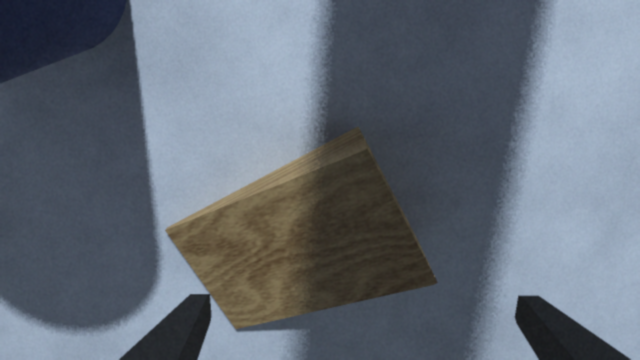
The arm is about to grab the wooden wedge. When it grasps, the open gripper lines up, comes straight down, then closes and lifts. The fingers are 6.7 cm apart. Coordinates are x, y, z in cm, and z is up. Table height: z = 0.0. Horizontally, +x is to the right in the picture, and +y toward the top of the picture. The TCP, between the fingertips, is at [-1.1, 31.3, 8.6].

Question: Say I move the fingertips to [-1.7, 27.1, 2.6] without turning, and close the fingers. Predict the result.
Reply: The fingers miss it, and close on air.

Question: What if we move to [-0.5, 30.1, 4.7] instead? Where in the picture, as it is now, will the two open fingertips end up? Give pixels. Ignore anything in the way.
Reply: [262, 264] and [477, 265]

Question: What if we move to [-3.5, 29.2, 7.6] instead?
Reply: [133, 352] and [394, 354]

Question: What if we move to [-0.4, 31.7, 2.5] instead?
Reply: [270, 193] and [464, 194]
